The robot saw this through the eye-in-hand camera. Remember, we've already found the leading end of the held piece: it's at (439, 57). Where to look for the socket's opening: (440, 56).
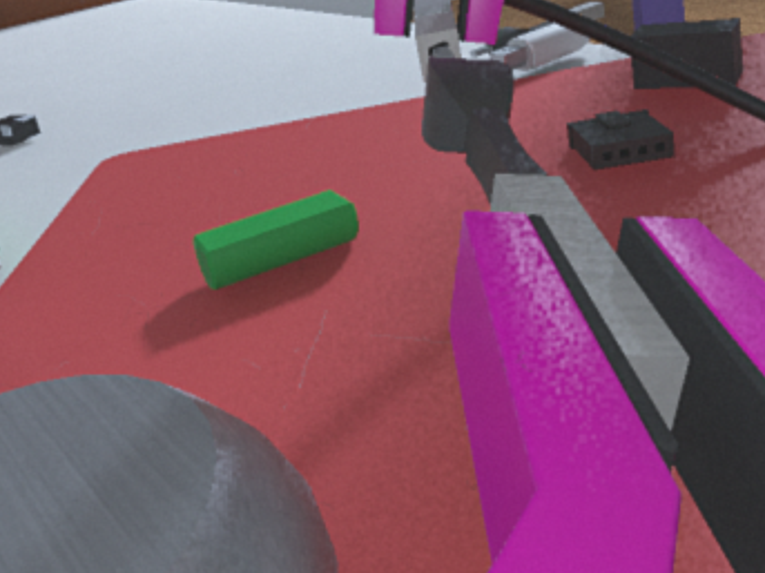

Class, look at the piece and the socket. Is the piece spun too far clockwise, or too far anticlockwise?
clockwise

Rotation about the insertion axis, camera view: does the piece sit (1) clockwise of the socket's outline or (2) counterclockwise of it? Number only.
1

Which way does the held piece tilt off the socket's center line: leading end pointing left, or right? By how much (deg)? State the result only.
7 degrees left

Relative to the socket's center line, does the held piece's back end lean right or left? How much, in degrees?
7 degrees right

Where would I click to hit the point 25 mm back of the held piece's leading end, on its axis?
(471, 114)

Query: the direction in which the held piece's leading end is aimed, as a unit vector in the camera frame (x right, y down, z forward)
[0.00, -0.35, 0.94]

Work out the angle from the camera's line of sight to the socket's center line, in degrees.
19

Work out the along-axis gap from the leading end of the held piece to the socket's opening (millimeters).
0.3

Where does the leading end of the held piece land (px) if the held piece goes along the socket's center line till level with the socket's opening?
(439, 56)

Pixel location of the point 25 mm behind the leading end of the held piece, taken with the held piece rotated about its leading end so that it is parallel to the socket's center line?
(447, 118)
